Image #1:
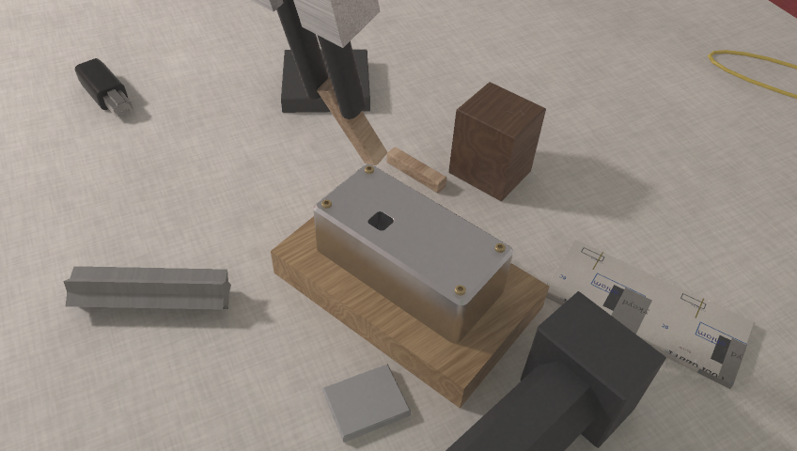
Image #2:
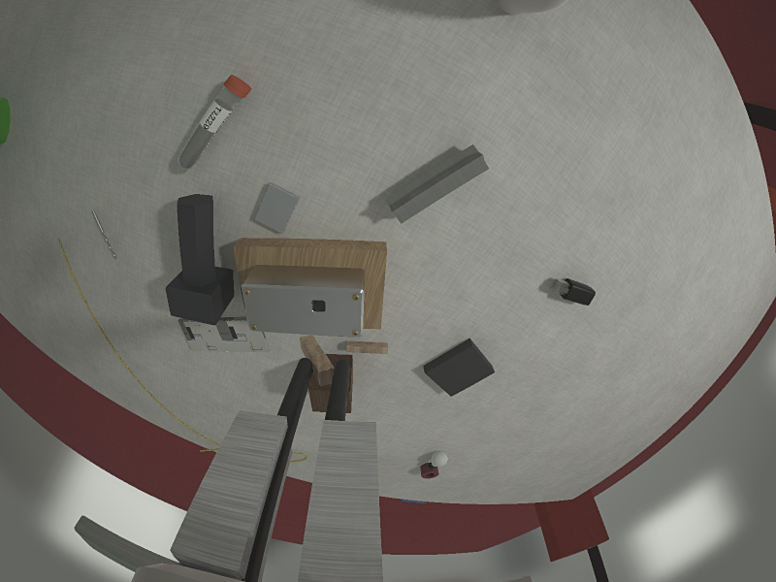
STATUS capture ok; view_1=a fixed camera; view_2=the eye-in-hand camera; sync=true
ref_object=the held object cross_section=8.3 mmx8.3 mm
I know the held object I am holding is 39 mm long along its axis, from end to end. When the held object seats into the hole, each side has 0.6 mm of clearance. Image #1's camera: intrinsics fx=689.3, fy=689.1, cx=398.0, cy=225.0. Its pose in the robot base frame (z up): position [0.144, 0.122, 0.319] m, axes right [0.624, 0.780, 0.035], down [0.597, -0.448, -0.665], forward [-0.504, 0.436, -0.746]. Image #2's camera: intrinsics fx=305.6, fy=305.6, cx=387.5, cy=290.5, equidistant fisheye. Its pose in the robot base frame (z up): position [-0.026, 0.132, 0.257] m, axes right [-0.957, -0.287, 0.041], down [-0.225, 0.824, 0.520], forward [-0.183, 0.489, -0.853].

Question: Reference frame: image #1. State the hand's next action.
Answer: Swing the held object's rear end 28 degrees right and 5 degrees towards the camera, pivoting on its leading end. Move the held object 2.5 mm right and 3.4 mm away from the camera. Then push it straight in.
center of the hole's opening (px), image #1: (380,220)
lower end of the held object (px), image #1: (376,157)
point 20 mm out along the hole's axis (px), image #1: (381,189)
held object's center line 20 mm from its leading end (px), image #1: (352,120)
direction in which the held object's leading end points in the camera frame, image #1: [0.44, 0.65, 0.62]
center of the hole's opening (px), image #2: (318,306)
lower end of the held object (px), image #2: (307,341)
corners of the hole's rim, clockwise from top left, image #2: (311,300), (325,300), (325,312), (312,311)
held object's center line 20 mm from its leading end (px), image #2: (316,358)
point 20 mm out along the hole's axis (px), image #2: (313,324)
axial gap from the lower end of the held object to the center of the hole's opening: 41.8 mm
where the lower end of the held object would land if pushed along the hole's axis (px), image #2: (317,301)
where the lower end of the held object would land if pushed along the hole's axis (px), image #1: (375,226)
